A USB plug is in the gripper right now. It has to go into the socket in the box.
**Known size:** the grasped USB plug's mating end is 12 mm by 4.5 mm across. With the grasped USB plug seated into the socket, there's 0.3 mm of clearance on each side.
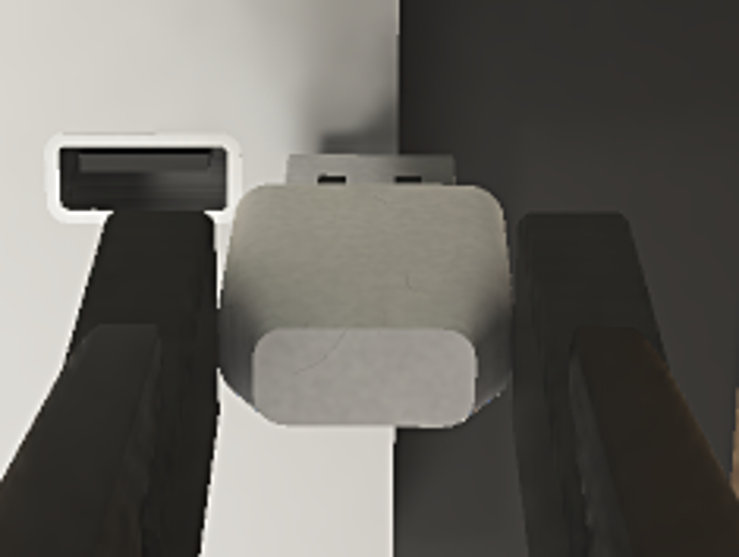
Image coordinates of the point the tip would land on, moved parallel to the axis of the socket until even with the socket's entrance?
[370, 166]
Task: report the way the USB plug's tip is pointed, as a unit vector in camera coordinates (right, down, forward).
[0.04, -0.41, 0.91]
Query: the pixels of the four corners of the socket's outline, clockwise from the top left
[57, 145], [227, 146], [228, 210], [60, 209]
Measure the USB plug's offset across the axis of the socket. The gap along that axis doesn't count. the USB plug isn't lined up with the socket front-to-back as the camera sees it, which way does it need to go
back, away from the camera
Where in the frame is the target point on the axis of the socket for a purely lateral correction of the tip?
[139, 195]
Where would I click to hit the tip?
[370, 183]
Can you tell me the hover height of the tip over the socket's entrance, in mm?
3.9
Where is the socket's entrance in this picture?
[143, 178]
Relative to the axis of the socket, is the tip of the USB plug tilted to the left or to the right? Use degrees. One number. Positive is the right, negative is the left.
1
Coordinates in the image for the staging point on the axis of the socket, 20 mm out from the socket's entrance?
[119, 278]
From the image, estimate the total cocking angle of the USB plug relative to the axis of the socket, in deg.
1
